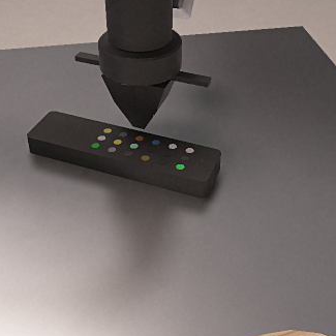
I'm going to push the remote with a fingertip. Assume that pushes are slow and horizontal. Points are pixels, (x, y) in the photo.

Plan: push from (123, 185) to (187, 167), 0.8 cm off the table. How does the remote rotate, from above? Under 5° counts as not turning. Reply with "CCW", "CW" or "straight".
CCW
